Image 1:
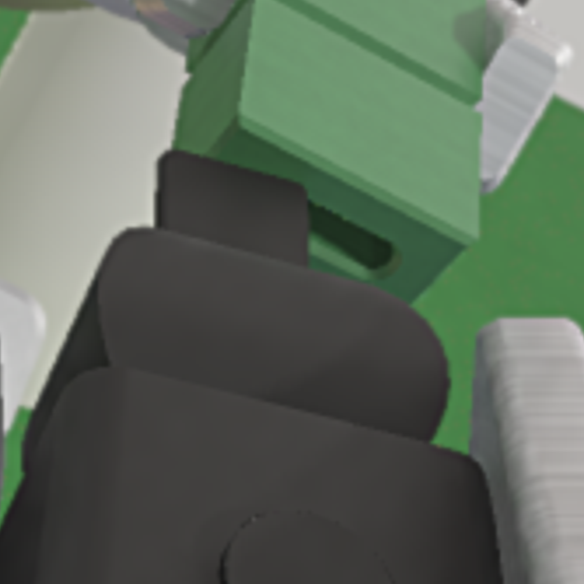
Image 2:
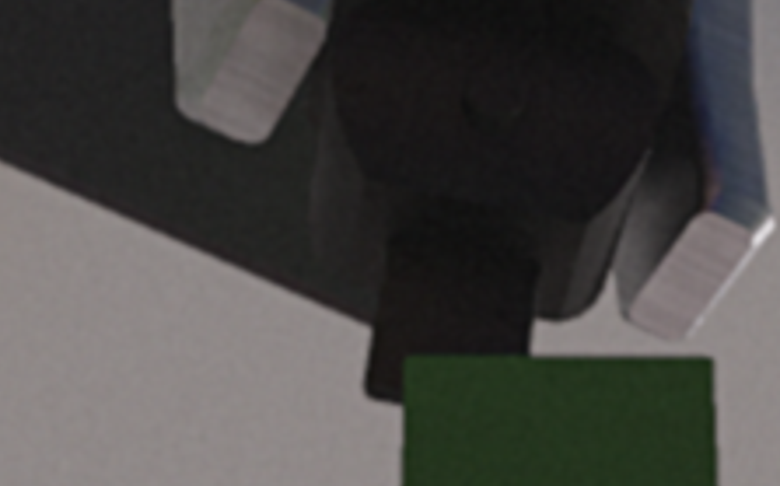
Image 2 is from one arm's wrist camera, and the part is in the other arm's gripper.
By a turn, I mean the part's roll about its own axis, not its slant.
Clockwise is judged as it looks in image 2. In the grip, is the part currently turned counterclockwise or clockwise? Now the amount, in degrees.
20° counterclockwise
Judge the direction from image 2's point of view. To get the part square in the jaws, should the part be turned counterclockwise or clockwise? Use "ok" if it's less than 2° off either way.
clockwise
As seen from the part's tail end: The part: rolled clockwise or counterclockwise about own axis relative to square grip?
clockwise
